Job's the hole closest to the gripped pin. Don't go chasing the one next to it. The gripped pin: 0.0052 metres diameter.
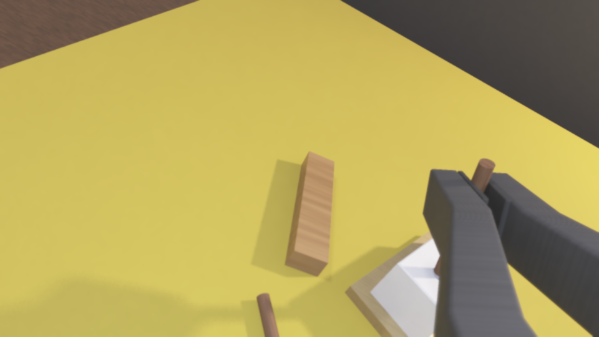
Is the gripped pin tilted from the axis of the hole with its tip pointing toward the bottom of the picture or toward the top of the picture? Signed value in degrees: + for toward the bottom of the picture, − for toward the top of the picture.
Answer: 14
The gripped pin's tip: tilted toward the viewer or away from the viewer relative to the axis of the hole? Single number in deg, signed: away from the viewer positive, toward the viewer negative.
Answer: 16
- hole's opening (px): [439, 274]
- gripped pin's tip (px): [439, 271]
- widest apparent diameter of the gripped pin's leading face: 13 px
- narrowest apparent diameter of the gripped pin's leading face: 9 px
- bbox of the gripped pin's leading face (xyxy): [433, 266, 446, 276]
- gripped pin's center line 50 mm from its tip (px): [478, 182]
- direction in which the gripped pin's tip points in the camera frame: [-0.04, 0.76, 0.65]
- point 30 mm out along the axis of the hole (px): [487, 230]
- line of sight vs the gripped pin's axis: 41°
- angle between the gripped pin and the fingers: 71°
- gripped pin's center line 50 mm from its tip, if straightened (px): [527, 191]
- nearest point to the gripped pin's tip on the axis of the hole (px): [441, 273]
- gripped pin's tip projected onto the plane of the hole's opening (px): [438, 273]
